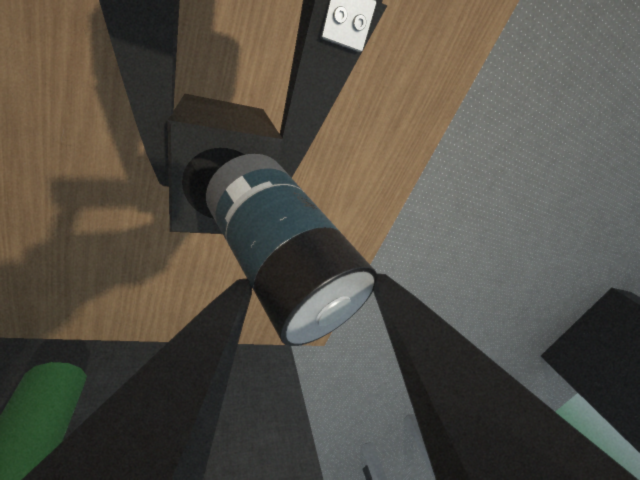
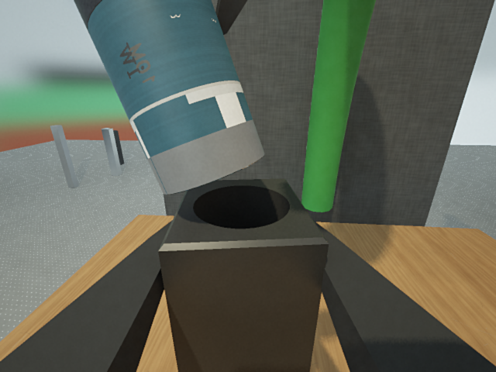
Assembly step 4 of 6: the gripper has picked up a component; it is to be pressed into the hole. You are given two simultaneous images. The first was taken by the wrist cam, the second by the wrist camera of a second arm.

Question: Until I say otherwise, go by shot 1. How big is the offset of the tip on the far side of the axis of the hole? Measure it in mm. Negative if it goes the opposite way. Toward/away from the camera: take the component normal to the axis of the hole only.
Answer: -2.8
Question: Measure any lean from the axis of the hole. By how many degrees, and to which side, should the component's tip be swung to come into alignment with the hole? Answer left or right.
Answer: 17 degrees, right
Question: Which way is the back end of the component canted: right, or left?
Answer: It's canted right.
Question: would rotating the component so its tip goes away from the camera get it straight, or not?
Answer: yes
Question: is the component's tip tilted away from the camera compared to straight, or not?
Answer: no
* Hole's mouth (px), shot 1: [224, 186]
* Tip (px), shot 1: [247, 191]
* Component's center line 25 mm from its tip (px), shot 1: [275, 230]
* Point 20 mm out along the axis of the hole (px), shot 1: [225, 207]
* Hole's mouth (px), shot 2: [241, 202]
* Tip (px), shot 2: [215, 172]
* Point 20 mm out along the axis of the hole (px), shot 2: [241, 146]
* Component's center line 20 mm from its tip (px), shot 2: [189, 109]
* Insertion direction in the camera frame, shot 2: [0.00, 0.94, 0.35]
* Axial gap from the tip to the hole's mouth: 12.9 mm
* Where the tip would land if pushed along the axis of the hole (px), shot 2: [217, 209]
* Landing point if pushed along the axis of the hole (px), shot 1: [245, 178]
